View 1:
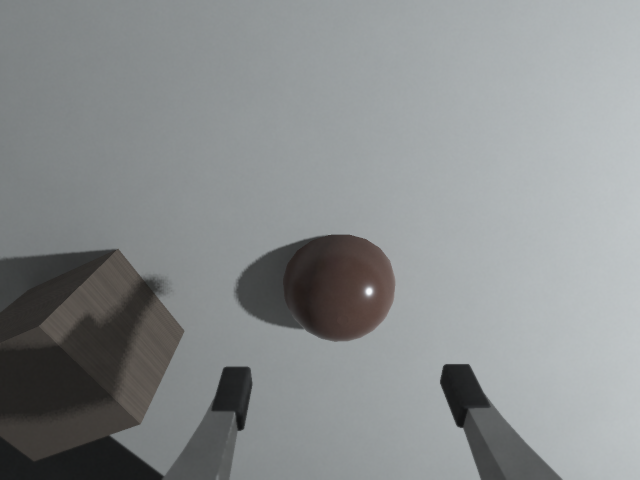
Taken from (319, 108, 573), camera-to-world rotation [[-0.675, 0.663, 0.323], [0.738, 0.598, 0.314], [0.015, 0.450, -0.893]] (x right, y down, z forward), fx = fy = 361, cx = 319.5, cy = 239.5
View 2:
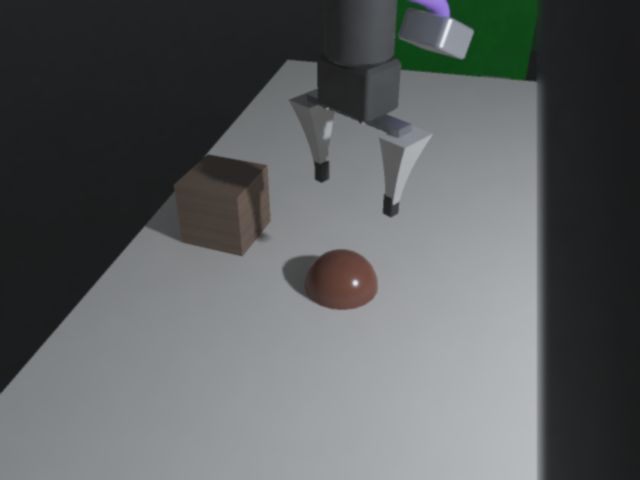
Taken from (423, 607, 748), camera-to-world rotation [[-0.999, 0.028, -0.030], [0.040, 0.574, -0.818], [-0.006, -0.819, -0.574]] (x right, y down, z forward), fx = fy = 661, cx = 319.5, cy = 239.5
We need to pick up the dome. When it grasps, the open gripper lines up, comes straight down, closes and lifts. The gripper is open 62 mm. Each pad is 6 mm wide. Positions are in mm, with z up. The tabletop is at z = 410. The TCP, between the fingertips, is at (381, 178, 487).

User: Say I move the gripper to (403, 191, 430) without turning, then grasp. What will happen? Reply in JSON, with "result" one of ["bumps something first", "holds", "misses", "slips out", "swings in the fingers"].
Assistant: {"result": "slips out"}

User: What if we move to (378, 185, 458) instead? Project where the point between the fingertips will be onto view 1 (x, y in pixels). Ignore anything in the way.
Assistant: (359, 322)

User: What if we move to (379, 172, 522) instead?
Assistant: (349, 475)

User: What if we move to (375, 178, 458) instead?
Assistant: (352, 308)

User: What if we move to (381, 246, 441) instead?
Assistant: (436, 367)

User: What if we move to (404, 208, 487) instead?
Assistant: (360, 446)

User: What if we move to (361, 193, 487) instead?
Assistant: (422, 364)

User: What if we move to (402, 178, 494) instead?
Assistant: (302, 425)
